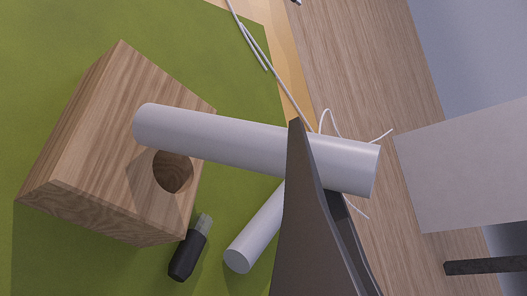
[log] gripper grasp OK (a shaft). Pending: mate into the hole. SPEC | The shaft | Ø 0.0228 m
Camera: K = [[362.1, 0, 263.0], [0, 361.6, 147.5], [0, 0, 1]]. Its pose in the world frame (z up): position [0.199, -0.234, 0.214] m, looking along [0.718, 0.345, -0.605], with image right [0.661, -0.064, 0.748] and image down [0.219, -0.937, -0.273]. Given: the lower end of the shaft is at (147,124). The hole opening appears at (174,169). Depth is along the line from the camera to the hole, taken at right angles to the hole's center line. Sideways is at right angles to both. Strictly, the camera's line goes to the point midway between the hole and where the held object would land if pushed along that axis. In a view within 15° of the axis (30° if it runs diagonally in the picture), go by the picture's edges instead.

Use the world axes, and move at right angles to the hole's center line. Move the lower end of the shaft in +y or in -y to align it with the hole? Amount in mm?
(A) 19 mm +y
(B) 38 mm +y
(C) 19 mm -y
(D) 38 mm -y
C

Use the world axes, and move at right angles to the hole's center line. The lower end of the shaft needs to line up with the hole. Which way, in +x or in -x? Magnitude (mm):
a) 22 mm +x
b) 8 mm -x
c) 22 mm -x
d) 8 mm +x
a

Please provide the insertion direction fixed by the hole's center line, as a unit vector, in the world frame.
[0.00, 0.00, -1.00]

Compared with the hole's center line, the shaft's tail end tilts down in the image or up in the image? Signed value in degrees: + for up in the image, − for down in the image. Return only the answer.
-31.7

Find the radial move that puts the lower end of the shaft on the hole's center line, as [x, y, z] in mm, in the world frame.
[22.4, -18.6, 0.0]

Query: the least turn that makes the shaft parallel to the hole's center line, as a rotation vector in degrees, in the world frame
[-22, -25, 0]

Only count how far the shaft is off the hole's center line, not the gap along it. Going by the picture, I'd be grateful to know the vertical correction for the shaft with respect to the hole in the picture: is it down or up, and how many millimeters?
Down, 28 mm

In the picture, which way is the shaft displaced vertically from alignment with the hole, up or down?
Up

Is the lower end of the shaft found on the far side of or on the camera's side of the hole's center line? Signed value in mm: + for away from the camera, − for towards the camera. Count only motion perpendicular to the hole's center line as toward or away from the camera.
-8

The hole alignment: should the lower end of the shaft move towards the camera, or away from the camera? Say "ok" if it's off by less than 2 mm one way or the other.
Away

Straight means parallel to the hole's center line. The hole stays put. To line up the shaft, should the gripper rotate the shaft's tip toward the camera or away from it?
Rotate the tip 9.4° away from the camera.
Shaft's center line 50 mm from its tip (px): (233,142)
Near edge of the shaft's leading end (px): (132,131)
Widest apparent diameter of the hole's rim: 49 px
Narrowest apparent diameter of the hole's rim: 40 px
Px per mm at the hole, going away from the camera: 1.4
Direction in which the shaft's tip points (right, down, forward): [-0.92, -0.19, 0.34]
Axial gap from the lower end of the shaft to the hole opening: 7 mm
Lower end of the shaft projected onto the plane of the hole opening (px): (139,128)
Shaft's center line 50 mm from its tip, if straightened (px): (210,88)
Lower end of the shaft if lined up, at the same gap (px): (182,166)
